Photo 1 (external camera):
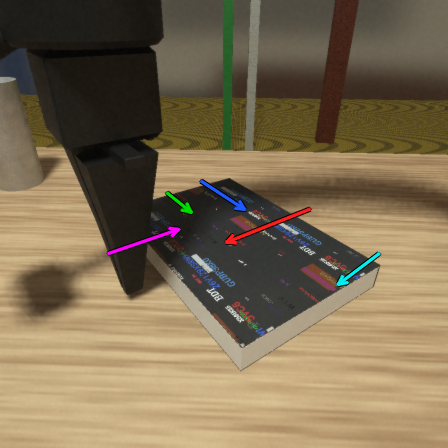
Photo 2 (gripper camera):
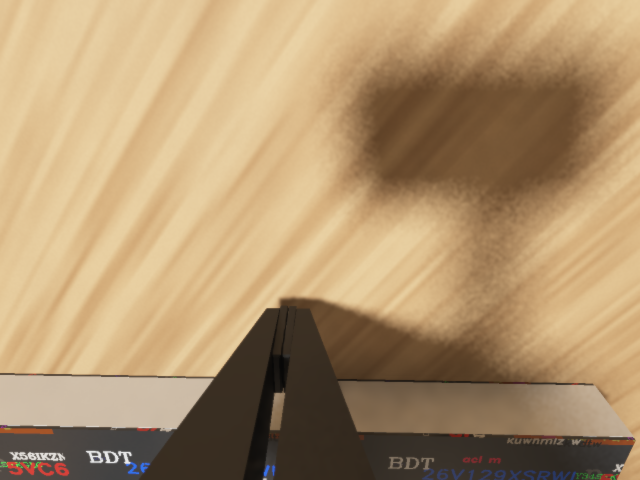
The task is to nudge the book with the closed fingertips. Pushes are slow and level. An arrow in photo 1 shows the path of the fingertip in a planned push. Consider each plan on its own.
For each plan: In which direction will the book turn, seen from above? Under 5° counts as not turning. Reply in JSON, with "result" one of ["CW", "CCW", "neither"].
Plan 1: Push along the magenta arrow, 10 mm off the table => {"result": "CW"}
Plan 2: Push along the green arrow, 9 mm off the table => {"result": "neither"}
